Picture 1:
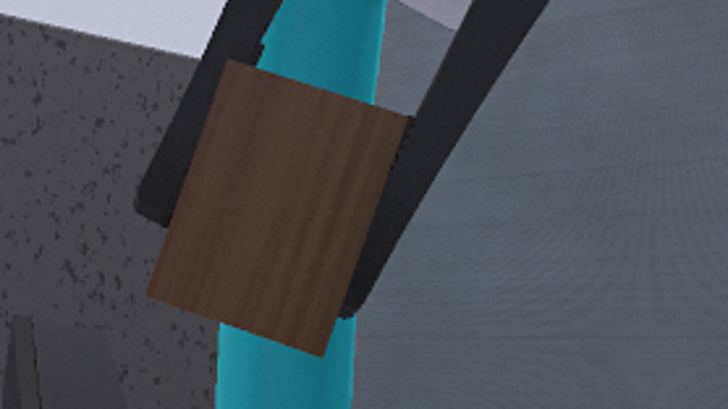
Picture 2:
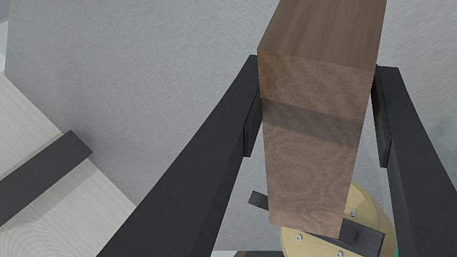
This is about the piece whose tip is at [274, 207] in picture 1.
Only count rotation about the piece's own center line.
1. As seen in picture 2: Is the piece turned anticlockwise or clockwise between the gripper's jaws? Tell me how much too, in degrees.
clockwise, 8°
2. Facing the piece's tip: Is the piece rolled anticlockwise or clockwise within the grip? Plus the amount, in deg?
anticlockwise, 8°
